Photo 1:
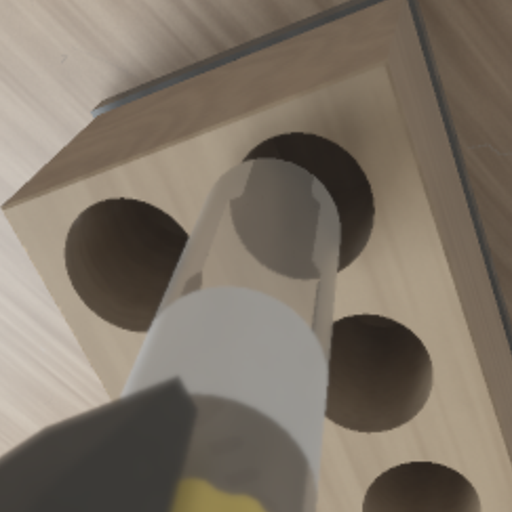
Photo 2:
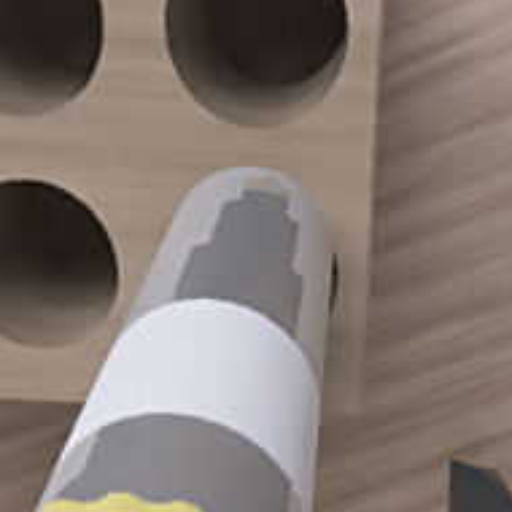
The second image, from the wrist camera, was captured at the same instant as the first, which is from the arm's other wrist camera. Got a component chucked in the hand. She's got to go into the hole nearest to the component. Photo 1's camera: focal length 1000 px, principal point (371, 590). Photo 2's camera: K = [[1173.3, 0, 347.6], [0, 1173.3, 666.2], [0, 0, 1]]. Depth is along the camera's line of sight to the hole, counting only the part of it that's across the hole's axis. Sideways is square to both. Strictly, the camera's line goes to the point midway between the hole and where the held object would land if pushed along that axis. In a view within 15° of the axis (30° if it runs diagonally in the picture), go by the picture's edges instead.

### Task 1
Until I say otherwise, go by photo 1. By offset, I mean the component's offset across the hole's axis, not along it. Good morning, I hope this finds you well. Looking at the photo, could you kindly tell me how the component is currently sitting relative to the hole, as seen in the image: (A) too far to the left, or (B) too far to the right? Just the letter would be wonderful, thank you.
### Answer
A

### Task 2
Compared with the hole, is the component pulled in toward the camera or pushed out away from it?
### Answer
Pushed out

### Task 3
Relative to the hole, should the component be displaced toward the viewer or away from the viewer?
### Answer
Toward the viewer

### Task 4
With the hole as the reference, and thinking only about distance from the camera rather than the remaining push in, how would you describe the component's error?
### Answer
Further from the camera than the target

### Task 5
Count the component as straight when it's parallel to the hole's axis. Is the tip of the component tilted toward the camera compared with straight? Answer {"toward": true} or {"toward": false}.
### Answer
{"toward": false}

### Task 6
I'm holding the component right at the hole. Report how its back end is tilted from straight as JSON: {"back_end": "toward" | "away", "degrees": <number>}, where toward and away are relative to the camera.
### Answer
{"back_end": "toward", "degrees": 2}

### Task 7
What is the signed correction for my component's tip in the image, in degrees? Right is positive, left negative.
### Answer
3°

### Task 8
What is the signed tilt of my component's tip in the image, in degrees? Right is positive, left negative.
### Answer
-3°

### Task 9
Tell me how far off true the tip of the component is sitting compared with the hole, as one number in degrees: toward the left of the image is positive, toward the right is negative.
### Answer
3°
